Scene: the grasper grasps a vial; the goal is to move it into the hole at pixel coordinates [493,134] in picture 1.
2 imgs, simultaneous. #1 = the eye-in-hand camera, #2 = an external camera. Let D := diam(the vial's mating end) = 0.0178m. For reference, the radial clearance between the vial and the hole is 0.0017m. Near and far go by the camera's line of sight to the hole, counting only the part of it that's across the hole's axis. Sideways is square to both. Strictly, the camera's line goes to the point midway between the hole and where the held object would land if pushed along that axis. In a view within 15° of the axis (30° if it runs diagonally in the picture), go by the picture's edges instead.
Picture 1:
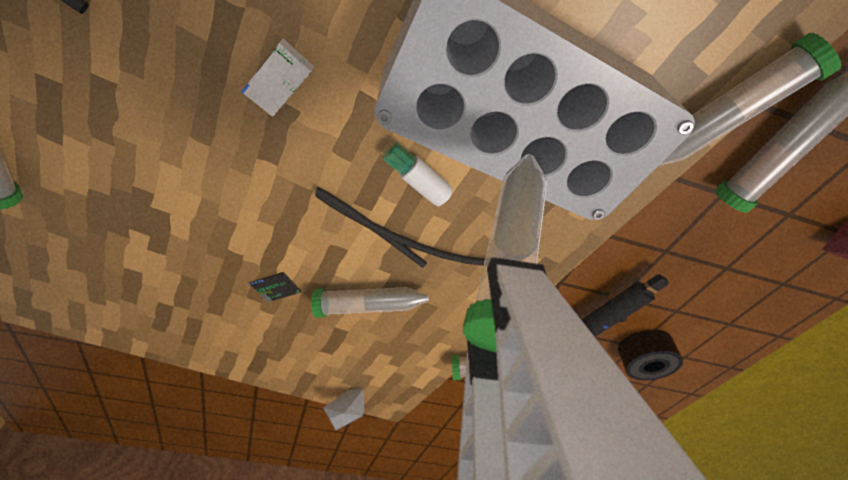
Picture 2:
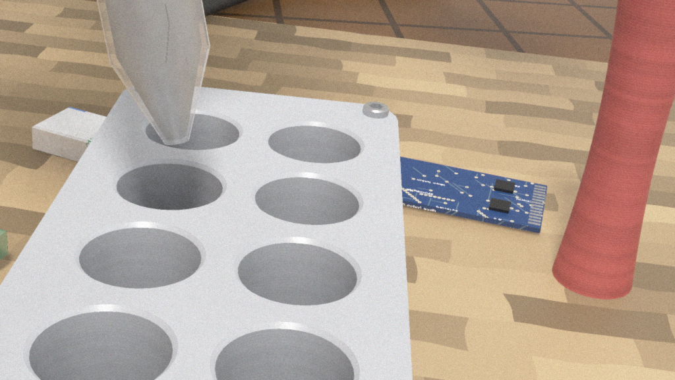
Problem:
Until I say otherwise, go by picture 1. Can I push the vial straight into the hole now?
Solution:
No. Swing the vial's back end 16° right and 3° toward the camera, pivoting on its tip. Shift the vial 12 mm left and 8 mm toward the camera. Then slide it straight in.
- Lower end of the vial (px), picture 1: (529, 158)
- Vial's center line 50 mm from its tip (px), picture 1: (513, 244)
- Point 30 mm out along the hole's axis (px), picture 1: (501, 170)
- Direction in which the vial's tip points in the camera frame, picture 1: [0.26, -0.75, 0.61]
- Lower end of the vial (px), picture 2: (176, 141)
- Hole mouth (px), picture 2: (170, 183)
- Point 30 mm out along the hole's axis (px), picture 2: (173, 40)
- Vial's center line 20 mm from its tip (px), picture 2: (155, 32)
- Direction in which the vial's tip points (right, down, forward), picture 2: [0.14, 0.95, 0.29]
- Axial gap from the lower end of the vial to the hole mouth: 16 mm
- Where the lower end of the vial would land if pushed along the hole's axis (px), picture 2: (174, 217)
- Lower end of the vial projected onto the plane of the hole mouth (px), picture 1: (523, 140)
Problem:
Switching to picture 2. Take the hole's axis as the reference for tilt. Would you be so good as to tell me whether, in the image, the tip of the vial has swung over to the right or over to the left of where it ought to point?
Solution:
It has swung 12° over to the right.
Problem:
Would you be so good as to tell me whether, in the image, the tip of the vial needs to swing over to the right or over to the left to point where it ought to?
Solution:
It needs to swing 12° over to the left.
